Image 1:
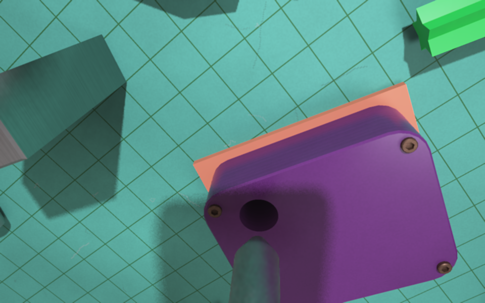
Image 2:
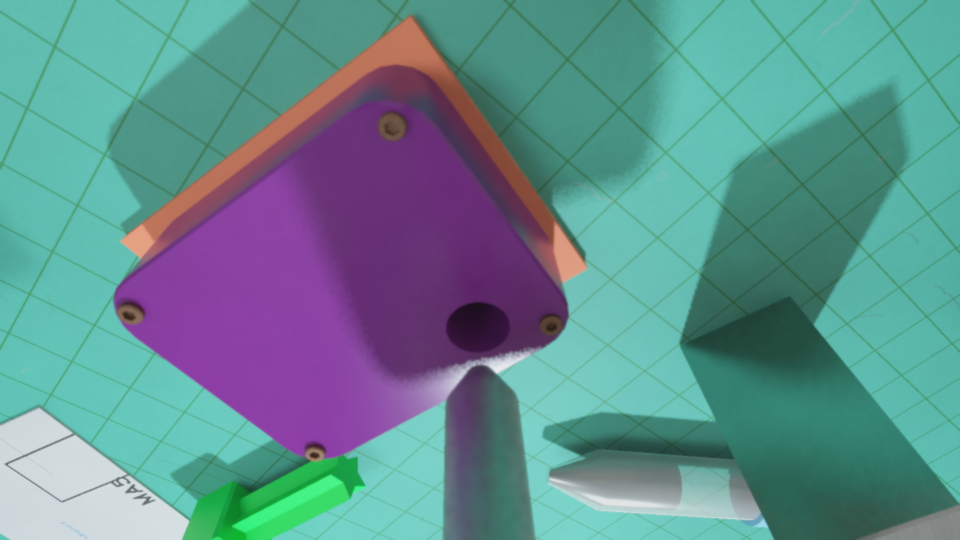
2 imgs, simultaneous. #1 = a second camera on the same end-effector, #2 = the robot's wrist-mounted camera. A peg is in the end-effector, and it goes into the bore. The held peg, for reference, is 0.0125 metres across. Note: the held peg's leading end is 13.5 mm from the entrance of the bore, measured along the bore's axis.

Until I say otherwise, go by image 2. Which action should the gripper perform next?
It's lined up and straight, so slide it straight in.
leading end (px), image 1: (257, 242)
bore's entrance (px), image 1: (258, 215)
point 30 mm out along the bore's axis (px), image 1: (255, 284)
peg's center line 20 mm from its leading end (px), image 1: (254, 295)
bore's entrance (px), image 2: (478, 328)
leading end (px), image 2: (480, 375)
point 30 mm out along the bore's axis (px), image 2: (484, 448)
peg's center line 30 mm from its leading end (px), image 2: (488, 526)
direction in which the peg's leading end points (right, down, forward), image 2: [-0.05, -0.55, 0.83]
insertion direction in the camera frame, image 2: [-0.05, -0.55, 0.83]
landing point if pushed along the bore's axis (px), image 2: (477, 328)
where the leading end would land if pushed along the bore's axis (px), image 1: (258, 215)
